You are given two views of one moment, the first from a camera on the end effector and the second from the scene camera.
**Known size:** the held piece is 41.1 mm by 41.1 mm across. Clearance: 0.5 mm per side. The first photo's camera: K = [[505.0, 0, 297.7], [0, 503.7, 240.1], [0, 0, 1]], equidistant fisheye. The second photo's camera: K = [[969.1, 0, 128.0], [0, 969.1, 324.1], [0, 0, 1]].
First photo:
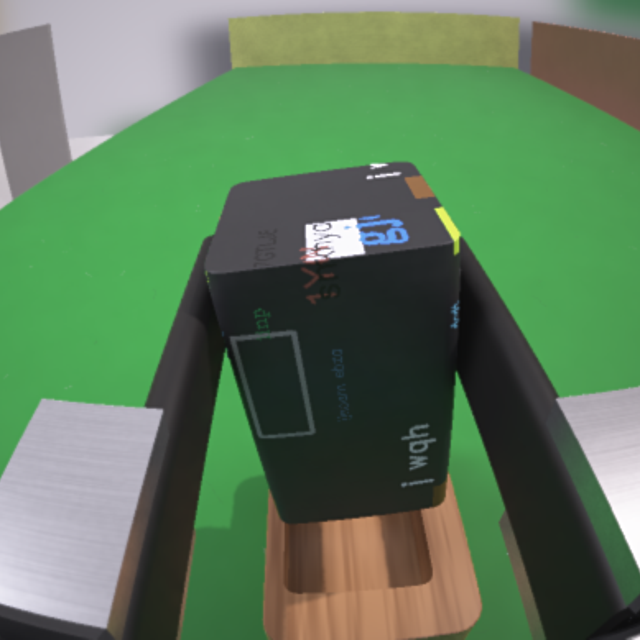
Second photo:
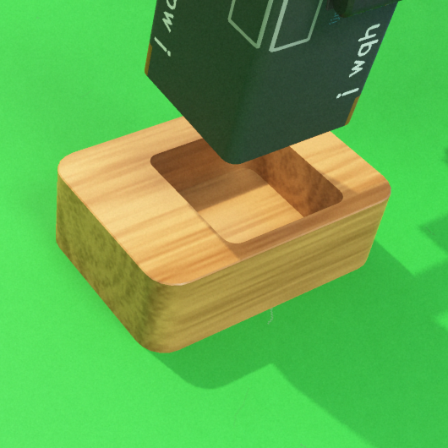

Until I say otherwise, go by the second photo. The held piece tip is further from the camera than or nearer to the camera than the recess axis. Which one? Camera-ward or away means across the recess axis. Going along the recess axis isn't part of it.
Nearer
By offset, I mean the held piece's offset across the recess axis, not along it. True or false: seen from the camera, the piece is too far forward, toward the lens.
True
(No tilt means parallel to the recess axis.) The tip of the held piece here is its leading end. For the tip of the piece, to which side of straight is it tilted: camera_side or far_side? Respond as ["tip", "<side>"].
["tip", "far_side"]
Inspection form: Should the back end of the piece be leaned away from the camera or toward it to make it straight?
The back end should be leaned 3.8° away from the camera.
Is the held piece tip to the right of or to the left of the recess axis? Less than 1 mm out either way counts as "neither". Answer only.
Left
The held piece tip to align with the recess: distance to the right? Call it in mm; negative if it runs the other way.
4.4
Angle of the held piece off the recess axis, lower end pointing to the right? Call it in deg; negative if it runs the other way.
-3.9
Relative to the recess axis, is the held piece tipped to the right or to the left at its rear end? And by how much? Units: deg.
Right, 3.9°
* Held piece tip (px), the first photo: [356, 454]
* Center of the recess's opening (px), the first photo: [354, 530]
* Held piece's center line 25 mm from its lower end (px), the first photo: [348, 389]
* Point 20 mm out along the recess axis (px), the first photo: [357, 494]
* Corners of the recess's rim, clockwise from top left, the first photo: [285, 479], [413, 472], [435, 583], [283, 593]
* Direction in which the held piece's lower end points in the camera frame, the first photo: [0.14, 0.89, 0.44]
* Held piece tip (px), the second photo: [246, 95]
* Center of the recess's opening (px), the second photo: [245, 178]
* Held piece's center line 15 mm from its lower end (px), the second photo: [260, 47]
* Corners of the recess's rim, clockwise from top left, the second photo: [144, 158], [258, 118], [349, 198], [231, 247]
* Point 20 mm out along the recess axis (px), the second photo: [258, 120]
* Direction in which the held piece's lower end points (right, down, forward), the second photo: [-0.13, 0.60, 0.79]
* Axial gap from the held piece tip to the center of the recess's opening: 30.2 mm
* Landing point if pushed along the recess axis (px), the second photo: [228, 184]
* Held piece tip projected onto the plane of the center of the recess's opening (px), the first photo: [353, 513]
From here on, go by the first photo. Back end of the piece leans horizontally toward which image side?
Left
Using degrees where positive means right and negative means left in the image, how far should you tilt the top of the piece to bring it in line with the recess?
5.4°
